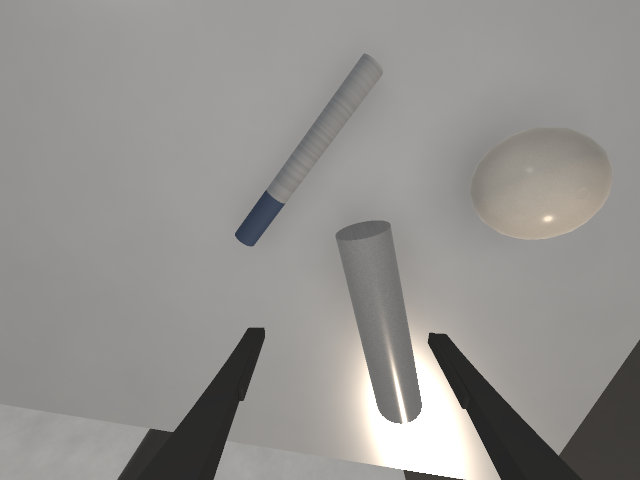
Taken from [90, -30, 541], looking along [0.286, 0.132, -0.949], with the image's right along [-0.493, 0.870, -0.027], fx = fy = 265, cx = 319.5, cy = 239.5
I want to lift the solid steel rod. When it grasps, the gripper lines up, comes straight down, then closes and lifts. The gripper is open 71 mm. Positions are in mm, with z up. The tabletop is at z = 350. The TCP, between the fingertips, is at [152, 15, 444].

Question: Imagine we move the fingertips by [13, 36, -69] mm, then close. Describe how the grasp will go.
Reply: It slips out of the fingers as they lift.

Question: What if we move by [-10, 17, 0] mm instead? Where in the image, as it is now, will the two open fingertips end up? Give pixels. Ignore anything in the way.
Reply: [308, 332] and [473, 337]

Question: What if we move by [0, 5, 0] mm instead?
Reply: [274, 336] and [436, 341]
